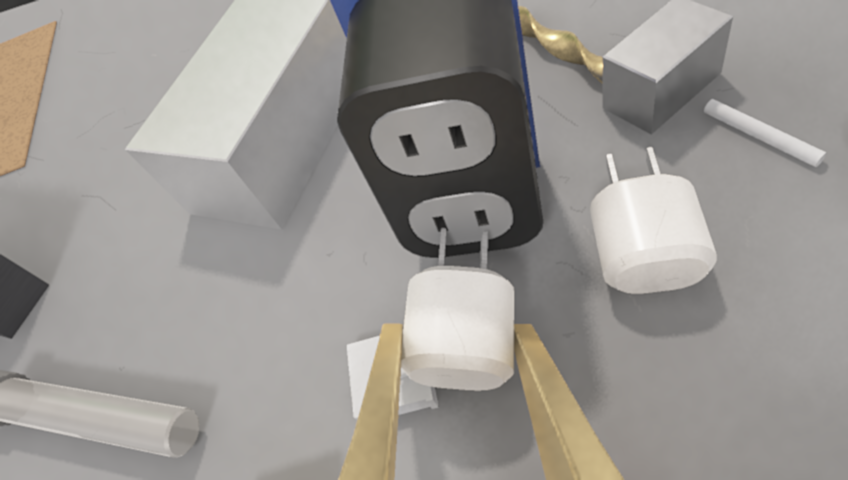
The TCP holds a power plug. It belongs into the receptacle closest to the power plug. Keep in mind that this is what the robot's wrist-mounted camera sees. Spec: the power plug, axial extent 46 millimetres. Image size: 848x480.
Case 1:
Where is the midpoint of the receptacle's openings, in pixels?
(461, 221)
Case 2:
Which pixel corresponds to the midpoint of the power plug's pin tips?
(463, 234)
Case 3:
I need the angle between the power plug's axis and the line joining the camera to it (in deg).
59 deg
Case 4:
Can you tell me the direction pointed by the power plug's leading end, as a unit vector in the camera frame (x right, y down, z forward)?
[0.08, -0.86, 0.50]
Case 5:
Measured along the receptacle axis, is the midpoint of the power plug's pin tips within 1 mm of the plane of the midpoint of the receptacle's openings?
Yes
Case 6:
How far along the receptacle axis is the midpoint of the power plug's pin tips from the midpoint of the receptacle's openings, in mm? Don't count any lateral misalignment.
0.9 mm
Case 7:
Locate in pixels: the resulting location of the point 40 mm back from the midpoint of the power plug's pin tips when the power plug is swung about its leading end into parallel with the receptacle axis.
(469, 355)
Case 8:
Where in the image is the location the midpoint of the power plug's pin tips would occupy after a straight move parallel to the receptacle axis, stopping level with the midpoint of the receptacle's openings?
(463, 232)
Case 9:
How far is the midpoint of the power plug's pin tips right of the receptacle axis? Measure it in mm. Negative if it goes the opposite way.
0.7
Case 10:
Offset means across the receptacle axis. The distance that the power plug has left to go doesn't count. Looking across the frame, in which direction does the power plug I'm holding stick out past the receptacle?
To the right.
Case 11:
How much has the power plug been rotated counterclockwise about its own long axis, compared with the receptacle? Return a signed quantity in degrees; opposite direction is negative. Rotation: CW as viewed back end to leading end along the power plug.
-15
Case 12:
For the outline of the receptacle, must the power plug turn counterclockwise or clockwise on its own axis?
Counterclockwise
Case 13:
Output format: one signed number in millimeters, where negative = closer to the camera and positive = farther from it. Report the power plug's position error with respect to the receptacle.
5.9
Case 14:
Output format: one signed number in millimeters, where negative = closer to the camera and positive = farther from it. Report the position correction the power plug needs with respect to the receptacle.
-5.9
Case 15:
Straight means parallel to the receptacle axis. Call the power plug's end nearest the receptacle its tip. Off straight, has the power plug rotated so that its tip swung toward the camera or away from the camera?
Toward the camera
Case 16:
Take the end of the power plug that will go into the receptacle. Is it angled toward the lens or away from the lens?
Toward the lens
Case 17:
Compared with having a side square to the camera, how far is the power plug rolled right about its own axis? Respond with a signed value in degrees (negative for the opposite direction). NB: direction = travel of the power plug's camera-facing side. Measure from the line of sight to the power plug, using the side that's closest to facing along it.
2
